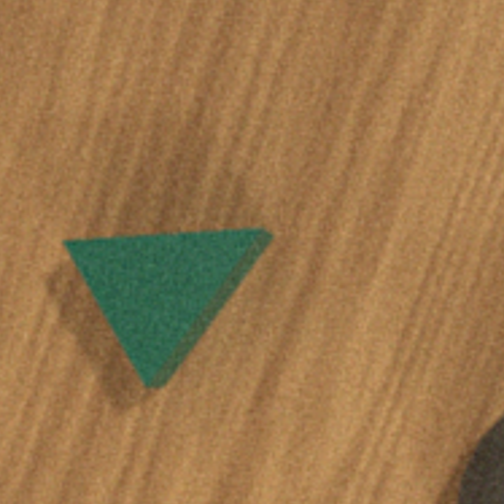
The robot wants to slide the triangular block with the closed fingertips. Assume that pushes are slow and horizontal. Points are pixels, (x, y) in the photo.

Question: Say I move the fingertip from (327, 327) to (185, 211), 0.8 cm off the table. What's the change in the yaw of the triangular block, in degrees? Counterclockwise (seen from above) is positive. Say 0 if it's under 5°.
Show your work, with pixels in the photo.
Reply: In the photo, it goes mostly left.
The center of mass is at (166, 289).
The push's line passes above the center of mass.
Pushing left, above the center of mass, turns it counterclockwise.
Answer: 56
